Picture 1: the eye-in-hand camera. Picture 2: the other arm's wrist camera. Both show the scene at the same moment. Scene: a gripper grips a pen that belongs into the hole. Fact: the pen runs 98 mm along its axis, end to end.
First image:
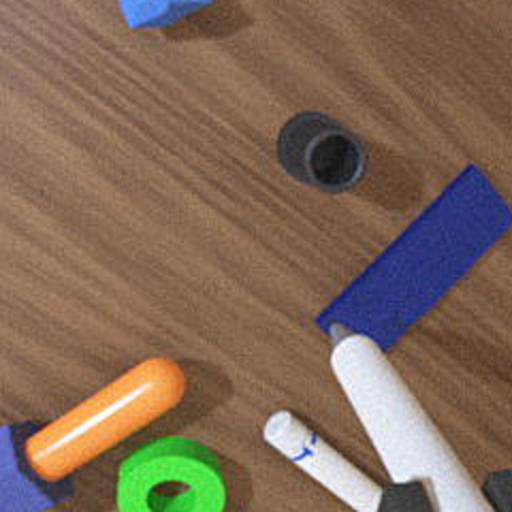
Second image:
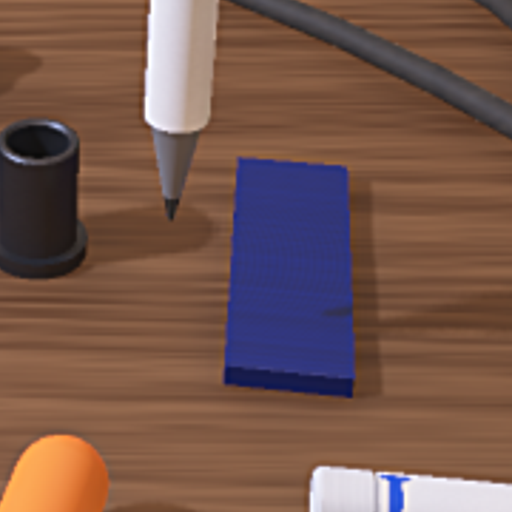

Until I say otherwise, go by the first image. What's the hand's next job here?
Shift the pen 38.0 mm up in the image. Then guide it straight in.
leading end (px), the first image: (331, 320)
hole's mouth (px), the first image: (336, 161)
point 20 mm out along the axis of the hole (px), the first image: (362, 177)
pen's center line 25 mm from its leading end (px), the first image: (360, 366)
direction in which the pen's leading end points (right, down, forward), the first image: [0.00, -0.27, 0.96]
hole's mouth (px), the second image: (38, 139)
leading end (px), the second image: (170, 218)
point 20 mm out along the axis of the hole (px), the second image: (39, 47)
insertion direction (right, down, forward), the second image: [0.01, 0.85, 0.53]
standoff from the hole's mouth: 4.6 mm
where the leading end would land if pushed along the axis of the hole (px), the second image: (169, 240)
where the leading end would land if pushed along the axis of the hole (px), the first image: (326, 313)
